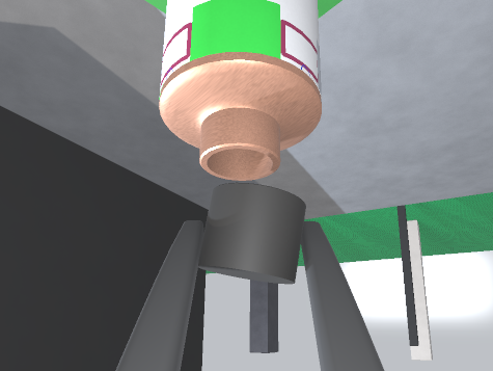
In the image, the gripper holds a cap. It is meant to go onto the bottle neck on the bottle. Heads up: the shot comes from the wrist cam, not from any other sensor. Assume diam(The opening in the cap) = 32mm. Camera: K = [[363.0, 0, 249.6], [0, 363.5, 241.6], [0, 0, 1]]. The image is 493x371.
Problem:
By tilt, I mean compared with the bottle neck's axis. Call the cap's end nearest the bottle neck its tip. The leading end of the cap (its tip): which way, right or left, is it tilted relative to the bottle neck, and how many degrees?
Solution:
Right, 9°
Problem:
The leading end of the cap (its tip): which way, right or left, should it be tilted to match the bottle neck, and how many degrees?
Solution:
Left, 9°
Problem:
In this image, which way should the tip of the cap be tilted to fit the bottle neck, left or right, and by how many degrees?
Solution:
Left, 9 degrees
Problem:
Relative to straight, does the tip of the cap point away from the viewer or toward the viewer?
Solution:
toward
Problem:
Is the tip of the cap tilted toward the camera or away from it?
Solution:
toward
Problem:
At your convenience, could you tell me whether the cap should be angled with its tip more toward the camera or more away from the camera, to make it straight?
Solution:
Away
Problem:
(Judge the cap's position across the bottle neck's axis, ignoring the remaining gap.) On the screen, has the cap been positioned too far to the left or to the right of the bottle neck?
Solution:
It has been positioned too far to the right.
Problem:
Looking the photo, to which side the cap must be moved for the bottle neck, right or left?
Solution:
Left
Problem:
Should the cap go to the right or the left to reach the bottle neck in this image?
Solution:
The left
